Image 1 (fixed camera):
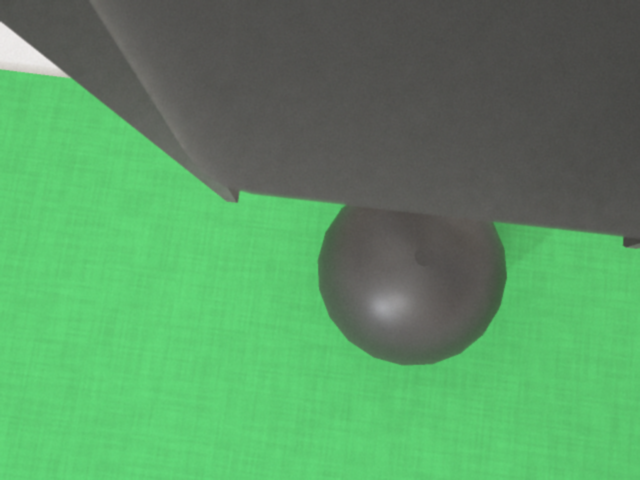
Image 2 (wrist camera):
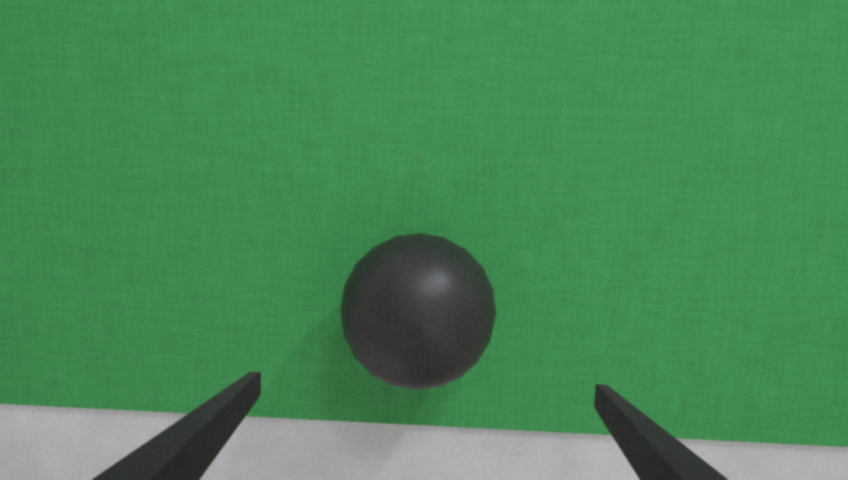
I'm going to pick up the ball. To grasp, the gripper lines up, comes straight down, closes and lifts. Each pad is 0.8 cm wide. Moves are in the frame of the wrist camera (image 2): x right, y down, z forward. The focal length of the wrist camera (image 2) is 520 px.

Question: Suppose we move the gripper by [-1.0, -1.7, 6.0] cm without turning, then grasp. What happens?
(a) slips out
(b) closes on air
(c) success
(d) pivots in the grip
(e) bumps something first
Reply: c

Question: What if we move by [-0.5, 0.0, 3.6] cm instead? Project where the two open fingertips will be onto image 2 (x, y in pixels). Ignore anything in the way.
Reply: [278, 354] and [546, 364]

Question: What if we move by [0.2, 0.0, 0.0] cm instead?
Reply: [267, 382] and [601, 394]
